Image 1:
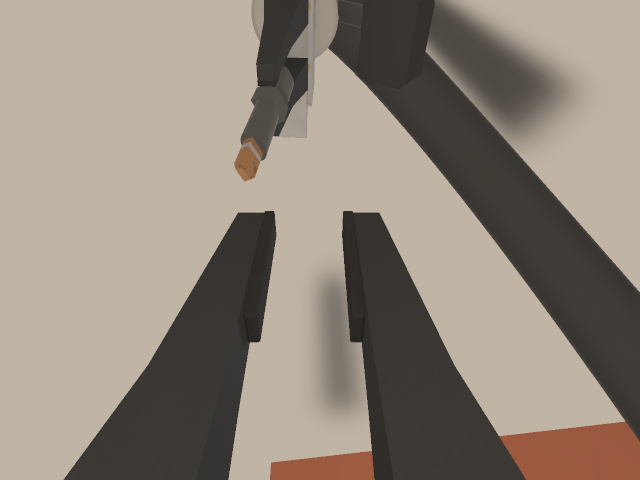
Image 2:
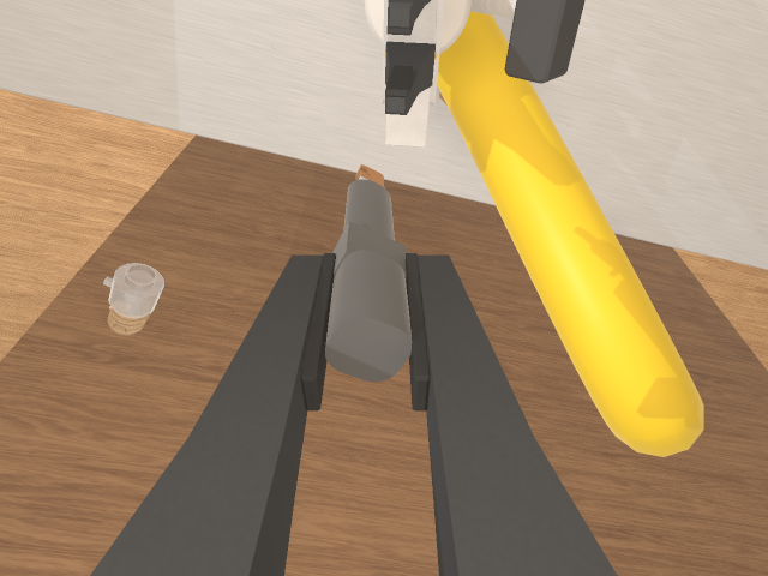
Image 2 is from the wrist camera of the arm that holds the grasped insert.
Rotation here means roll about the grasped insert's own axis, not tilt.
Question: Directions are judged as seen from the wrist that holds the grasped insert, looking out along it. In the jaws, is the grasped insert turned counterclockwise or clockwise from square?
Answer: Clockwise
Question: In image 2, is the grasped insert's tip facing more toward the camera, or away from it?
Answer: Away
